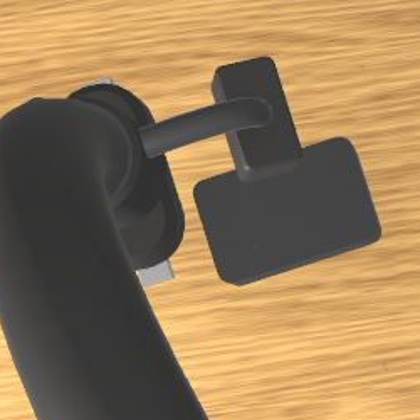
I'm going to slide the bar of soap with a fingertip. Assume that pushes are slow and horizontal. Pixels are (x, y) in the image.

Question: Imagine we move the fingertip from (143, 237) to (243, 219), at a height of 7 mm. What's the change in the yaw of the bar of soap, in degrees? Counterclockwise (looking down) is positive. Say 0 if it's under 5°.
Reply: 0
